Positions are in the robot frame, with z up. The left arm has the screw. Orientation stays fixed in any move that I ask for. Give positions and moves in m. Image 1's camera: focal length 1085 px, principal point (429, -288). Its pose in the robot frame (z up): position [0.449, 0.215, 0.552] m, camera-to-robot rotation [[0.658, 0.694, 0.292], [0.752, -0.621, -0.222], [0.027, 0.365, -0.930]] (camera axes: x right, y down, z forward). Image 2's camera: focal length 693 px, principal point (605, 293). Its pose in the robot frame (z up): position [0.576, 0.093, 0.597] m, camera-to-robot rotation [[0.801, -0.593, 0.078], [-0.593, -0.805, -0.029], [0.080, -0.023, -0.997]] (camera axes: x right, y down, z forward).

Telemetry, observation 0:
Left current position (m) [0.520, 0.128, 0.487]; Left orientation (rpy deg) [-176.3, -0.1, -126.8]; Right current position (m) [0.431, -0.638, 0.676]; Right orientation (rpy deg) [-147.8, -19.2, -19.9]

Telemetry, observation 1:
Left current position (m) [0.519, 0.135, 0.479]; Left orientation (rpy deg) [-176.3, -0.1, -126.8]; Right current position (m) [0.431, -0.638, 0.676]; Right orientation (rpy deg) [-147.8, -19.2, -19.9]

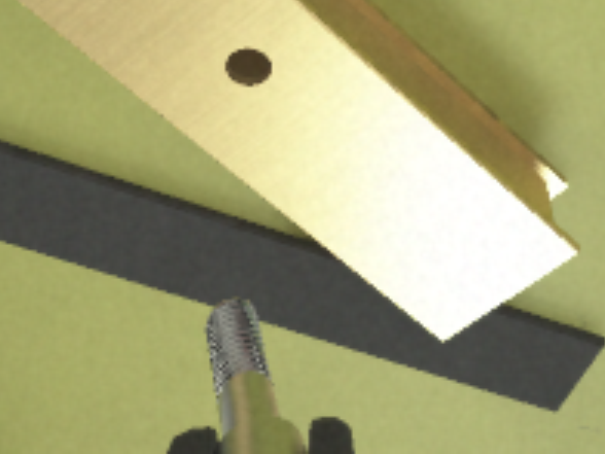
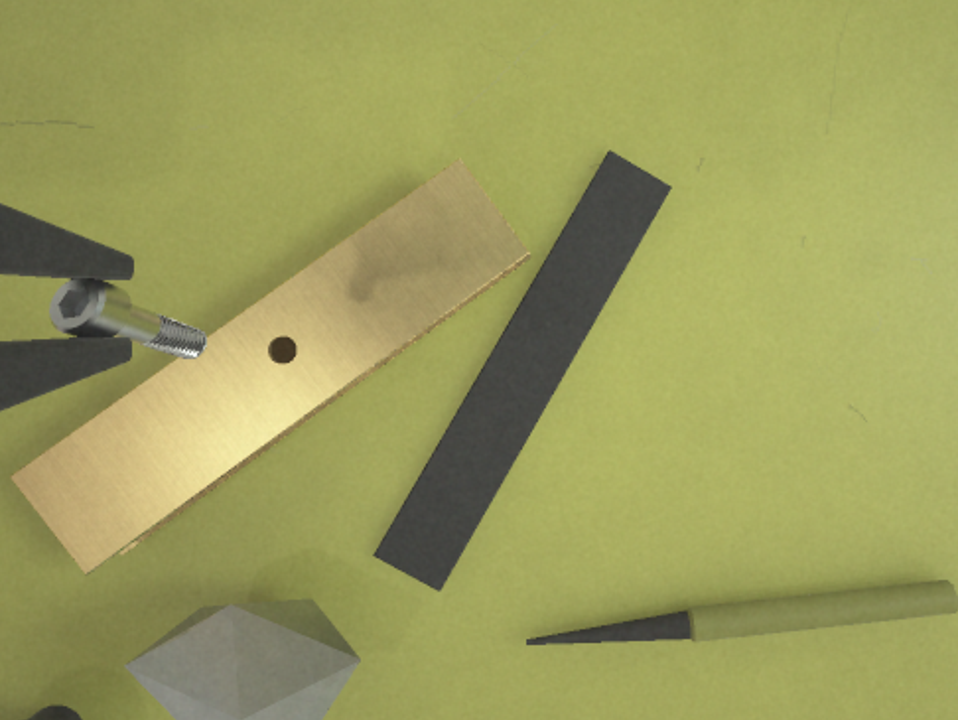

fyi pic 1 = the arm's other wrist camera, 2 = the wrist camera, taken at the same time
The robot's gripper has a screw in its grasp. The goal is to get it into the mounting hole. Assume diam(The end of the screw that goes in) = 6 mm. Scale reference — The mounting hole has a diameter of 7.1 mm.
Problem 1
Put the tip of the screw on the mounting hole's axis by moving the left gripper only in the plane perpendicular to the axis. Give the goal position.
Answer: [0.517, 0.132, 0.479]

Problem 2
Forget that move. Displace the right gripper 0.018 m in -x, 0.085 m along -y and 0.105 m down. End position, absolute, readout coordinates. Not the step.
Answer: [0.413, -0.723, 0.571]

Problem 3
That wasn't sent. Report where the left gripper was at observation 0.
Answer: [0.520, 0.128, 0.487]
